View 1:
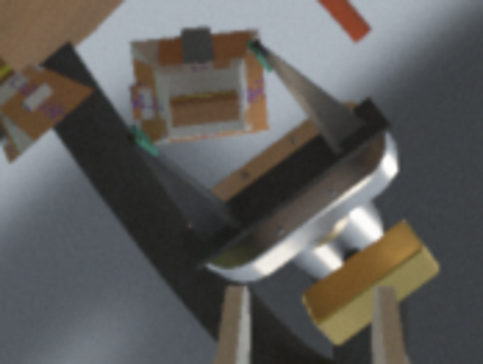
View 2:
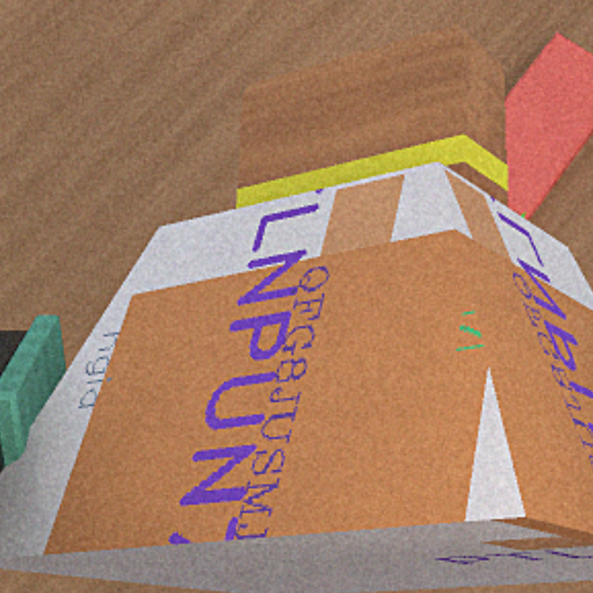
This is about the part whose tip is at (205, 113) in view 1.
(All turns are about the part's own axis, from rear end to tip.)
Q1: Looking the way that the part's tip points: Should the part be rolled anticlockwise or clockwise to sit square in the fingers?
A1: clockwise

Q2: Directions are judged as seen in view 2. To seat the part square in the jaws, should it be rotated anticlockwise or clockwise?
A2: clockwise

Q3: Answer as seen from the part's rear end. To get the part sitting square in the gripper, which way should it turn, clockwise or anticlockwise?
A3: clockwise
